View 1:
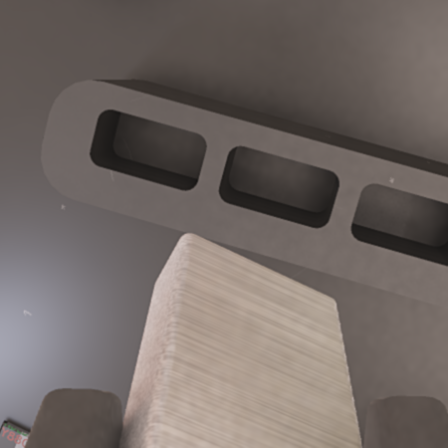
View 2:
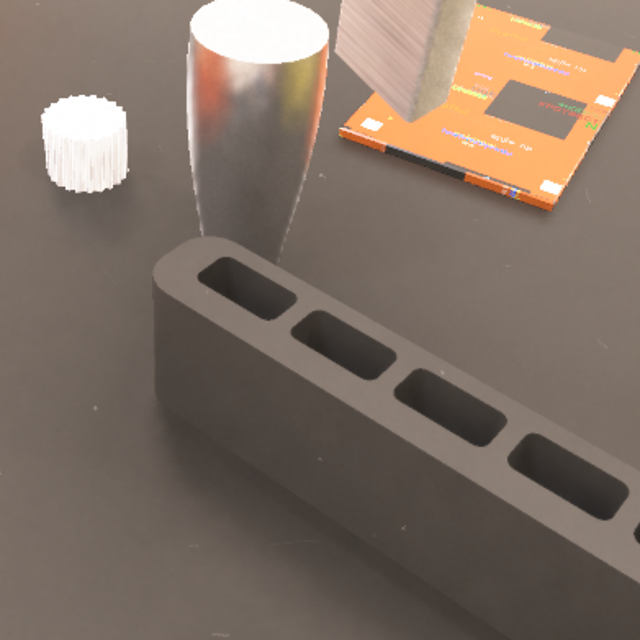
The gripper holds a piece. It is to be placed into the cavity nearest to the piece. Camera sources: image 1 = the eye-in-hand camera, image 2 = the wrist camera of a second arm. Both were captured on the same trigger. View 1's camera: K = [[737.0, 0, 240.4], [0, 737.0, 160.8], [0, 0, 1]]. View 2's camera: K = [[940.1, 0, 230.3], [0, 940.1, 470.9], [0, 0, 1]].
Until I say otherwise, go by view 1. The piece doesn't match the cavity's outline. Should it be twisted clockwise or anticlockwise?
anticlockwise
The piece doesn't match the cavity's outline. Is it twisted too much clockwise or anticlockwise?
clockwise
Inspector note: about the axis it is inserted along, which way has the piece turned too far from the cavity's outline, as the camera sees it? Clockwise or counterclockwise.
clockwise
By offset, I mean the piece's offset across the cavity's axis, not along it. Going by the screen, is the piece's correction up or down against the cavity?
The correction is up on the screen.
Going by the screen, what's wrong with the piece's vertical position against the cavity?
It's low
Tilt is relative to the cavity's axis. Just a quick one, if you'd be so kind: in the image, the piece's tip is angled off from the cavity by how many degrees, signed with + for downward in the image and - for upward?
-16°
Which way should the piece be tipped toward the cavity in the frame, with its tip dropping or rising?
dropping
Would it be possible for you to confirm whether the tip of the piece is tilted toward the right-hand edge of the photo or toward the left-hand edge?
It is tilted toward the left-hand edge.
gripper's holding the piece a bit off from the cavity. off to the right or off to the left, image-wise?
to the left
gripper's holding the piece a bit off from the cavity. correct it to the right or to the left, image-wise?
to the right
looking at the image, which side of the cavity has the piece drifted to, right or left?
left
